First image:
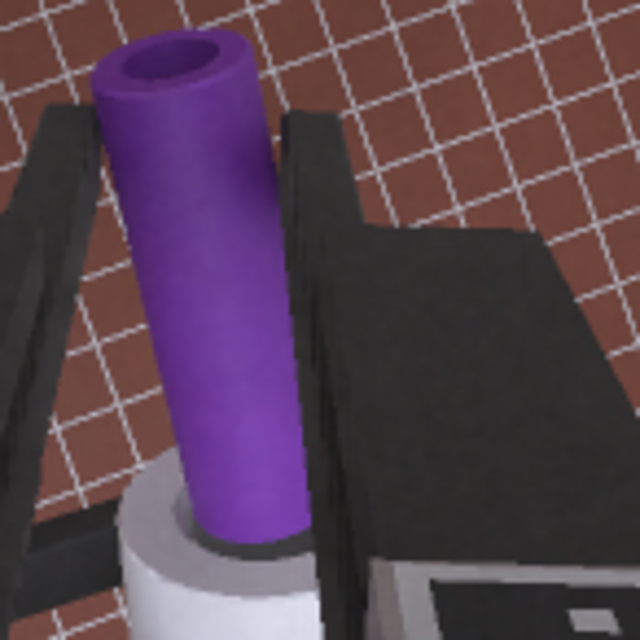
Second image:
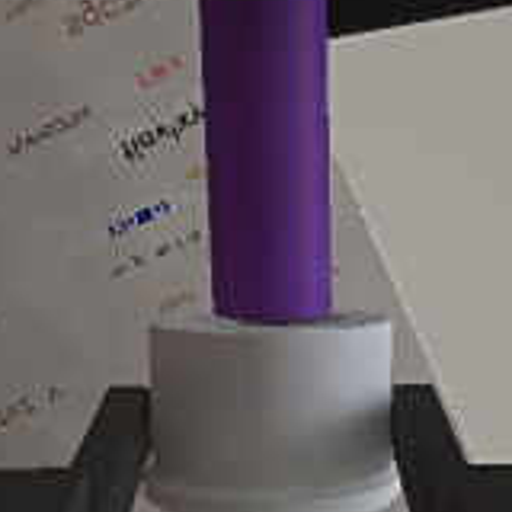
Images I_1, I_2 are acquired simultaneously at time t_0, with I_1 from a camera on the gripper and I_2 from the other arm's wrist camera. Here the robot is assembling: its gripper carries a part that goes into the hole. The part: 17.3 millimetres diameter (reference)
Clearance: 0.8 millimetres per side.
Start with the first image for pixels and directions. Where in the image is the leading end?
[264, 495]
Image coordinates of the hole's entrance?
[265, 503]
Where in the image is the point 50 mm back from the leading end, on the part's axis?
[180, 109]
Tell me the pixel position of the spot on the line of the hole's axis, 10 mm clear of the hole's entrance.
[260, 431]
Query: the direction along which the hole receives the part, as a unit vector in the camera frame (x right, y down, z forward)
[0.08, 0.90, 0.42]
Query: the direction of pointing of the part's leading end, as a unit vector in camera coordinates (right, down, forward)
[0.19, 0.89, 0.42]
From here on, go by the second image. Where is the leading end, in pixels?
[272, 309]
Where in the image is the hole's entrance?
[270, 318]
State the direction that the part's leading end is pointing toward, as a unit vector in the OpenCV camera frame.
[0.03, 0.96, 0.28]
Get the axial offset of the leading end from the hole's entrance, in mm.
1 mm
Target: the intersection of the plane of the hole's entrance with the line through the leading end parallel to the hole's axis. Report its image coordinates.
[272, 318]
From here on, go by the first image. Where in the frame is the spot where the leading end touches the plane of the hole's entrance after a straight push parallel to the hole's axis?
[265, 505]
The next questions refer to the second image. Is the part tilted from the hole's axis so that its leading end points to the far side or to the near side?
Far side
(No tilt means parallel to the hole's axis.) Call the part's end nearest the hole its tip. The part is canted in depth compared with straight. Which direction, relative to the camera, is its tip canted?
Away from the camera
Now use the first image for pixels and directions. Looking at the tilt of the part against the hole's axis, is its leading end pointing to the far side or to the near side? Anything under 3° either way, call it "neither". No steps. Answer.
neither
